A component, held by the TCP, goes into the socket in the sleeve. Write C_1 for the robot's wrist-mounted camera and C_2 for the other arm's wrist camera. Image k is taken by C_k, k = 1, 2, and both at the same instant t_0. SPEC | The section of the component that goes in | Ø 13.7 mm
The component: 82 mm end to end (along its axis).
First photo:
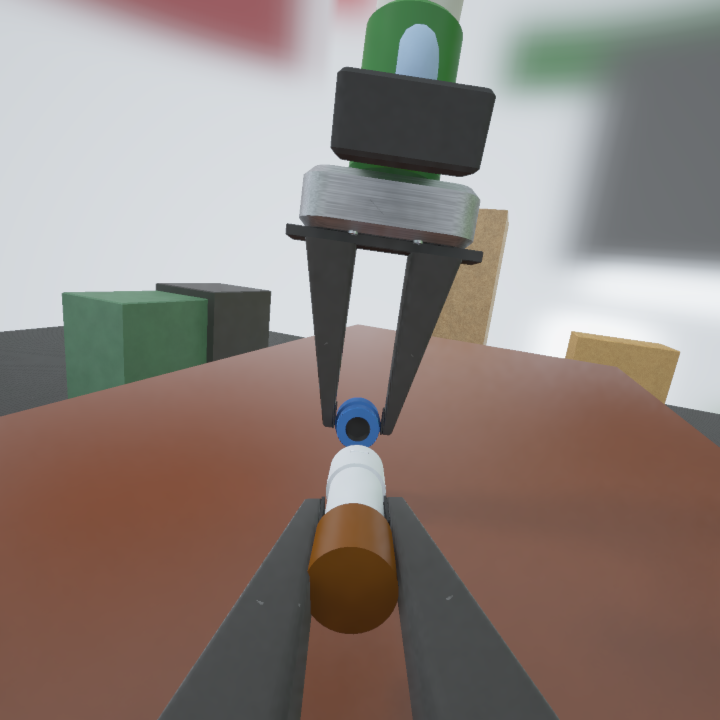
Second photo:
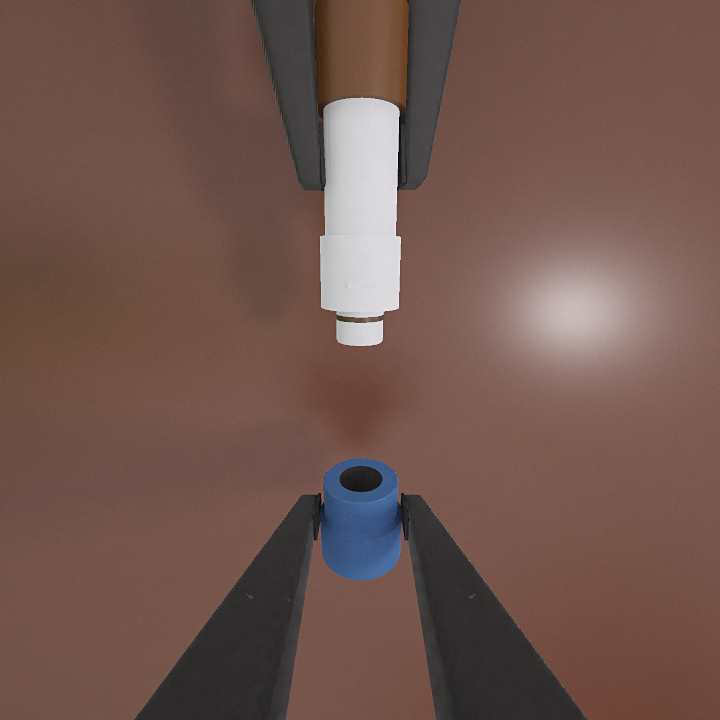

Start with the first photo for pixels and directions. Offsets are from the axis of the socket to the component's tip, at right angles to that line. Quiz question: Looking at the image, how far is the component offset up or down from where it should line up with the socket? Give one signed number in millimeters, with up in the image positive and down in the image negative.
-3.7 mm
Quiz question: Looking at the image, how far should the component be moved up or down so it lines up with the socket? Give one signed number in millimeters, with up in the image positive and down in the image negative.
+3.7 mm
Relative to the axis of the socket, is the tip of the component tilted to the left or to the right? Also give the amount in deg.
right, 1°
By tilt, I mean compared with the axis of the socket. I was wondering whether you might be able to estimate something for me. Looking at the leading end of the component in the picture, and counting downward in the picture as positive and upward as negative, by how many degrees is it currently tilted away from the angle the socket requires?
-4°
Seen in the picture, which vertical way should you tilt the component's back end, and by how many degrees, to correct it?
Up, 4°
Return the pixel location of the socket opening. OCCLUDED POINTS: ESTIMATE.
(357, 429)
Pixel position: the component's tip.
(357, 461)
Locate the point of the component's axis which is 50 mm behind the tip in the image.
(354, 520)
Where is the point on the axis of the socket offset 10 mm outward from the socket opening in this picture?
(357, 433)
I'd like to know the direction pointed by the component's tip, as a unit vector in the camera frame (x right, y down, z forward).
[0.01, -0.13, 0.99]
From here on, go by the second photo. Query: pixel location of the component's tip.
(359, 341)
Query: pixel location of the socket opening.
(360, 478)
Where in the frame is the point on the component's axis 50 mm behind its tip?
(360, 157)
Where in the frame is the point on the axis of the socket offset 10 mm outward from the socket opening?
(360, 451)
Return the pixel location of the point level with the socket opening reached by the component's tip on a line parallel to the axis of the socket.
(360, 471)
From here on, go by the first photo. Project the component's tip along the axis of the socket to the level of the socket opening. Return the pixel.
(357, 435)
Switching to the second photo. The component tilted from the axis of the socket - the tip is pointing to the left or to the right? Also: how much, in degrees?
left, 1°
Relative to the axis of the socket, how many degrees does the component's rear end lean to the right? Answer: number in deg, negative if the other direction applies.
1
